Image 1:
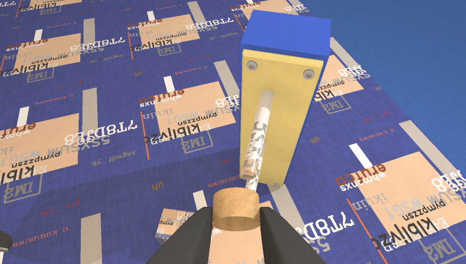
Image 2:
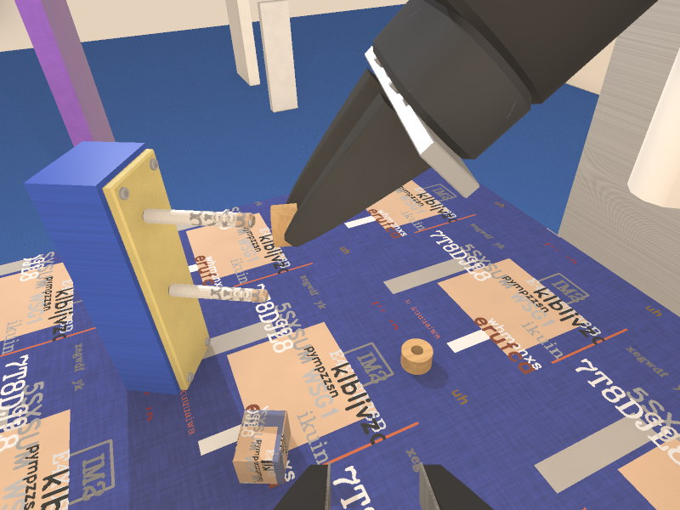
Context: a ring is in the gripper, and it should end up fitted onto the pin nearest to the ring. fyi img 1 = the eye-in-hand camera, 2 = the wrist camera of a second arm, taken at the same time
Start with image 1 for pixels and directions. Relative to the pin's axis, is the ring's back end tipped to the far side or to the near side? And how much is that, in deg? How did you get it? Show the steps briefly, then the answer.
If it were straight, the ring would be seen about 68° from end-on
It's seen about 67° from end-on
Its back end leans 68 - 67 = 1° to the near side, so its leading end points to the far side
Final answer: Near side, 1 degree

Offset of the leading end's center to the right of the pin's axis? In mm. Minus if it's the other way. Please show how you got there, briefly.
Leading end at [236, 196], pin at [248, 177]
Gap along the axis ≈ 9.9 mm
Pushed straight on, it lands at [241, 176]
Its miss has a component of 6.8 px left
Scale that way ≈ 2.24 px/mm
Offset = 6.8 / 2.24 = 3.0 mm
Final answer: -3.0

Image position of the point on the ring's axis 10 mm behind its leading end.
[236, 220]

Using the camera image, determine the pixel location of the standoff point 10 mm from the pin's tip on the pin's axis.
[243, 197]

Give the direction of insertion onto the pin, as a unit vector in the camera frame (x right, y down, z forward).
[0.23, -0.79, 0.57]

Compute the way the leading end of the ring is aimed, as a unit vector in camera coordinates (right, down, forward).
[0.00, -0.81, 0.59]

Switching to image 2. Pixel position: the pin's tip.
[253, 220]

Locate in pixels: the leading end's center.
[273, 226]

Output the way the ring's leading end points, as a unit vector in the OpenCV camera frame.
[-0.99, 0.09, -0.06]

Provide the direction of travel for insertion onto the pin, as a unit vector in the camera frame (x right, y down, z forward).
[-0.99, -0.05, 0.12]

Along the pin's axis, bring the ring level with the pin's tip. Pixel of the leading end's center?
[252, 225]
